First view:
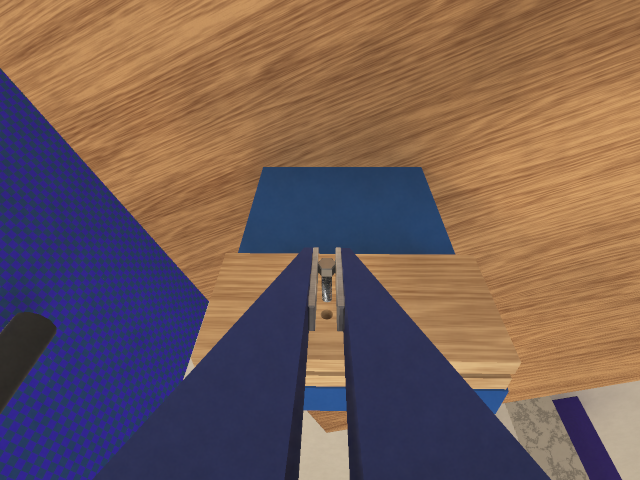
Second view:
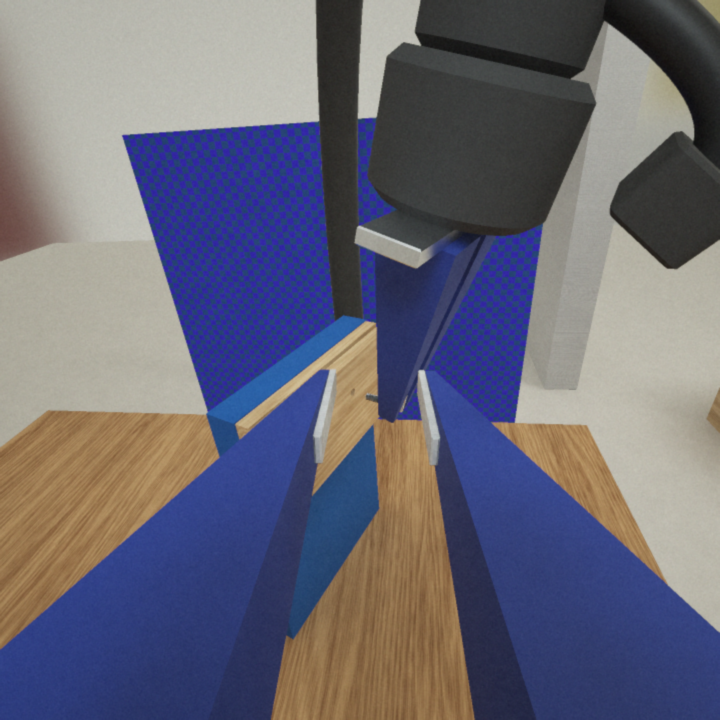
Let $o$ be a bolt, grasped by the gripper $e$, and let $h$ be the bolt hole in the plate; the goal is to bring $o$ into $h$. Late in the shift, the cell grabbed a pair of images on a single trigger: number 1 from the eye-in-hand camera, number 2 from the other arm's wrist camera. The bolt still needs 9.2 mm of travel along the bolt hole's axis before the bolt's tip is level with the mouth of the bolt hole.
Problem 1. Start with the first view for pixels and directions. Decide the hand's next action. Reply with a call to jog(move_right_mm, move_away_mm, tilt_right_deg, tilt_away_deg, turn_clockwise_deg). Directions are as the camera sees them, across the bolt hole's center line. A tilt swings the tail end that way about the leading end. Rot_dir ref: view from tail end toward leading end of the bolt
jog(0.0, 0.0, 0, 0, 0)
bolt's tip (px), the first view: (326,298)
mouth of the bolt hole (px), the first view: (326,314)
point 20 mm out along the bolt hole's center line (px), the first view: (326,279)
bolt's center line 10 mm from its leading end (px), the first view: (326,280)
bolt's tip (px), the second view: (366,396)
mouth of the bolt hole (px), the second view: (352,392)
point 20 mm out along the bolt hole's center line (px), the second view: (383,400)
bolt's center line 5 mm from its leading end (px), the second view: (374,398)
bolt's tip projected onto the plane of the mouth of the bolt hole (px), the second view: (352,392)
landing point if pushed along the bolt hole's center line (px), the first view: (326,314)
